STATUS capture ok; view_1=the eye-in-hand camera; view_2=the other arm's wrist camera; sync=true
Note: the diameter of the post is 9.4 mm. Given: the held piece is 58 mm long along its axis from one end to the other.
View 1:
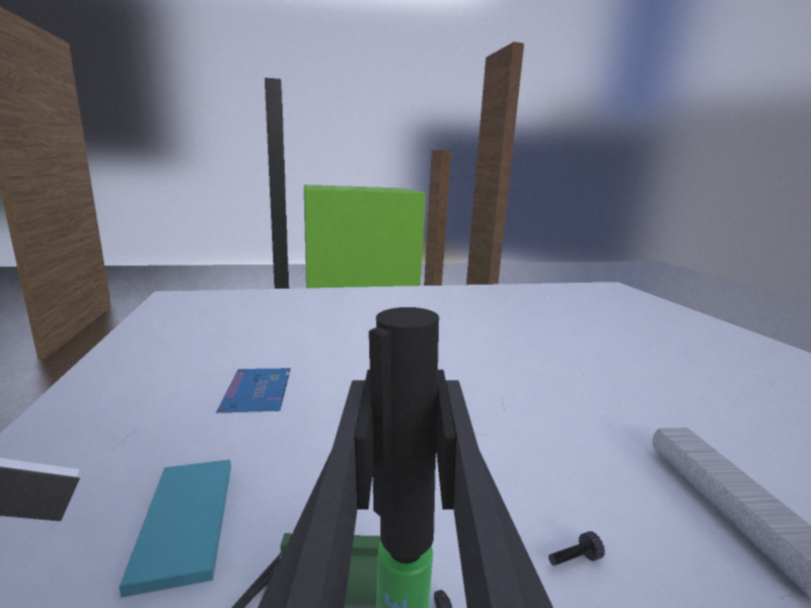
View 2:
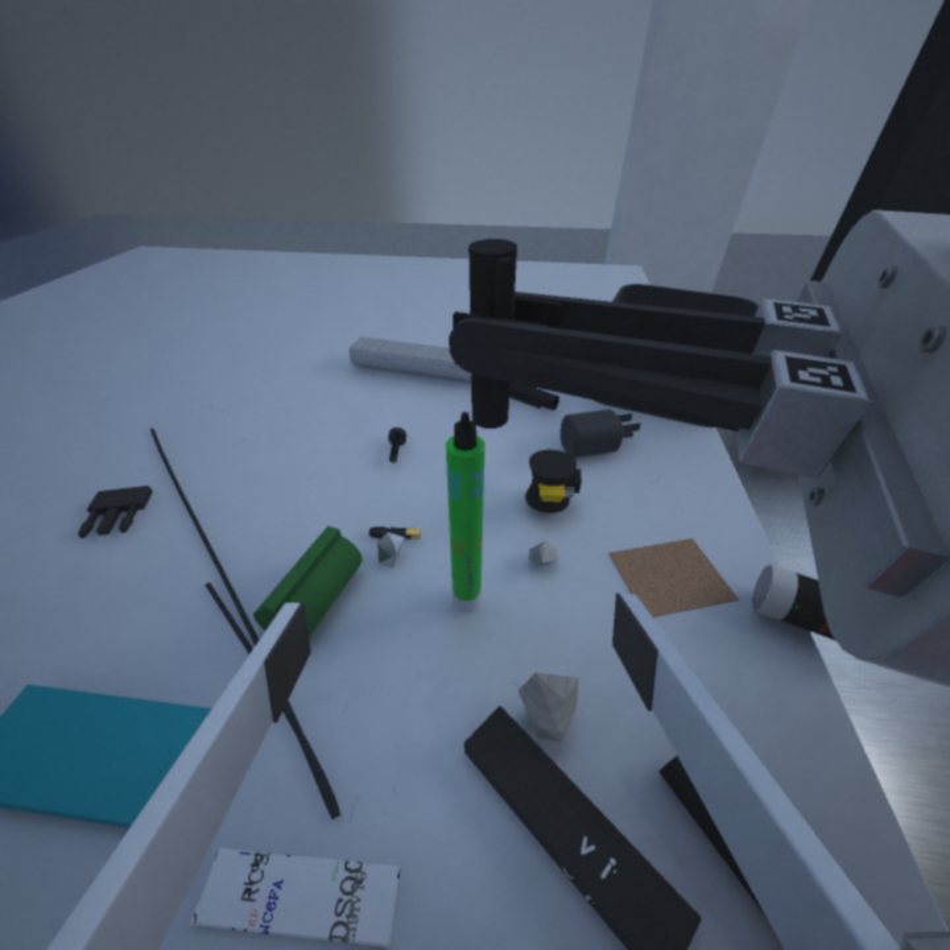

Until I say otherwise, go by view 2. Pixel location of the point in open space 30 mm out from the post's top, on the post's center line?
[464, 335]
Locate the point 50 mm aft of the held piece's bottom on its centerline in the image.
[492, 275]
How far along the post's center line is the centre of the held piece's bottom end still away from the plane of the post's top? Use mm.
0.6 mm
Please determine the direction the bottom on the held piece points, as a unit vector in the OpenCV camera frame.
[0.02, 0.73, 0.69]
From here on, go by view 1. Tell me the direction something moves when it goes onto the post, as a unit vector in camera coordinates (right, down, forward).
[-0.04, 0.95, 0.29]
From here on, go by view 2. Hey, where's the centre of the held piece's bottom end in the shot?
[490, 418]
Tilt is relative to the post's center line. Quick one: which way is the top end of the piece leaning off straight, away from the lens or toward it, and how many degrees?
Toward the lens, 2°
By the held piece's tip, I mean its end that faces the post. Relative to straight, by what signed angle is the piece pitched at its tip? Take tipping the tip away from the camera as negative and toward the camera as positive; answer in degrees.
-2°
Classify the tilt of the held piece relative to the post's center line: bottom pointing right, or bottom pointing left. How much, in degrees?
Right, 1°
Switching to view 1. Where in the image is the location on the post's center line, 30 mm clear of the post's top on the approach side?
[413, 411]
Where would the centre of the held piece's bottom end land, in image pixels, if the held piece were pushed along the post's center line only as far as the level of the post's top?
[407, 538]
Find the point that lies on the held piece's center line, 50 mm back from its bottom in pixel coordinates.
[407, 350]
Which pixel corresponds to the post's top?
[407, 509]
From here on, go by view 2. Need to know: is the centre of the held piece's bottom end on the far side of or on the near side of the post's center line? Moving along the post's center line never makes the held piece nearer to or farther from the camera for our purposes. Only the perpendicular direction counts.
Near side
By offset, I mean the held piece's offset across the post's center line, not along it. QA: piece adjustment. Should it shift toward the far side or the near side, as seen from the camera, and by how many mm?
Far side, 3.7 mm
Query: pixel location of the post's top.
[465, 413]
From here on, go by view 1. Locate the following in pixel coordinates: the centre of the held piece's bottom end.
[407, 536]
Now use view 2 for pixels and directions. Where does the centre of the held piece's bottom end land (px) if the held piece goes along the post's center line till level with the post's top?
[489, 419]
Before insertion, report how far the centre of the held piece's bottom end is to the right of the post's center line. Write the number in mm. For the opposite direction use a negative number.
9.1
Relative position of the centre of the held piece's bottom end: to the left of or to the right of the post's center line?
Right
